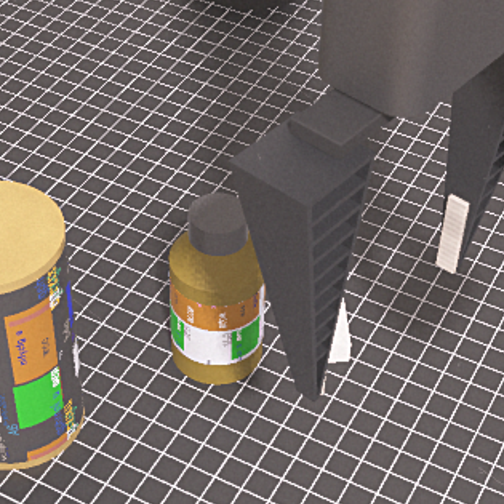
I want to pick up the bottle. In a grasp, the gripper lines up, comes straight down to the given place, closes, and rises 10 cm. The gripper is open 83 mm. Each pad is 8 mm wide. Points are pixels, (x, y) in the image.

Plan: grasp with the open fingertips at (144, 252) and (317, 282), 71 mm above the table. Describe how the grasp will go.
It slips out of the fingers as they lift.
